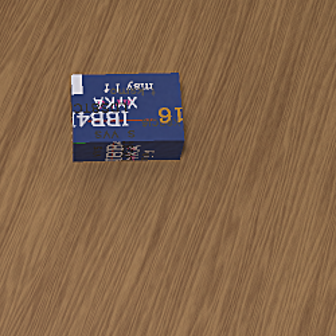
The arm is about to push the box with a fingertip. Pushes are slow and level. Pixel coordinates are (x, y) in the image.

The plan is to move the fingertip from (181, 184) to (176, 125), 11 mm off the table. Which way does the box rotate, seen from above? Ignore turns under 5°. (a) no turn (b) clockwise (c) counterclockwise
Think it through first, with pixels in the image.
In the image, it goes mostly up.
The center of mass is at (125, 117).
The push's line passes right of the center of mass.
Pushing up, right of the center of mass, turns it counterclockwise.
Answer: c
